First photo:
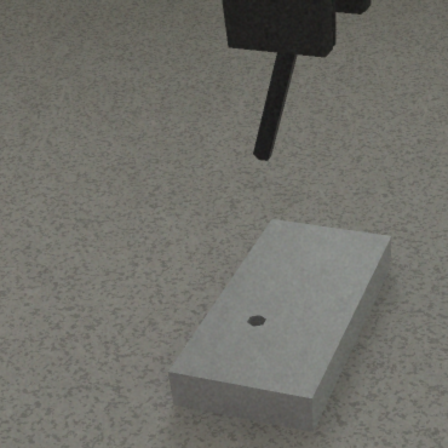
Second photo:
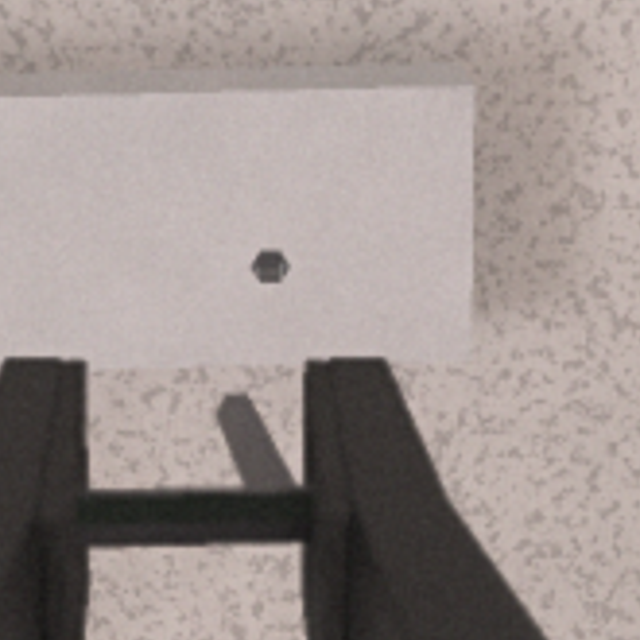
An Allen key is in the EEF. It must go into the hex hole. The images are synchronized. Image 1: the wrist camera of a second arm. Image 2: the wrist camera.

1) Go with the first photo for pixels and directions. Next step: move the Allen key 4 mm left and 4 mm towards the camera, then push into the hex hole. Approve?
Not yet. Tilt the Allen key's rear end 15.0 deg left and 10.5 deg away from the camera, pivoting on its leading end. Then make that move, and slide it straight in.
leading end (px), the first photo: [261, 155]
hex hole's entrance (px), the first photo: [256, 320]
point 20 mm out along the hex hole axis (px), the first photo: [250, 253]
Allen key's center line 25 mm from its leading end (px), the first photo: [286, 57]
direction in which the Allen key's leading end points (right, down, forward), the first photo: [-0.26, 0.60, 0.76]
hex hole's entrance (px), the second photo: [270, 267]
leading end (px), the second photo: [236, 413]
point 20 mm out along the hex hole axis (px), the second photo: [278, 335]
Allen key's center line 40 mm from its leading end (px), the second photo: [277, 501]
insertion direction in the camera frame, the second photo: [0.00, -0.22, 0.98]
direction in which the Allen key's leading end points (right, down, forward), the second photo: [-0.05, 0.09, 0.99]
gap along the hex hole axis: 43 mm
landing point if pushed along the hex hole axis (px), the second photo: [228, 249]
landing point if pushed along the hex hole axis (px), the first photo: [272, 310]
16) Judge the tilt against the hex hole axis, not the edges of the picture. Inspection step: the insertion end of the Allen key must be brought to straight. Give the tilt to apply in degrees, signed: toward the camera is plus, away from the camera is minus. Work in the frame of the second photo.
17.7°
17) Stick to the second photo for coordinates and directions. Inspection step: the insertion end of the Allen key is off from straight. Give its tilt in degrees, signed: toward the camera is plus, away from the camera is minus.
-17.7°
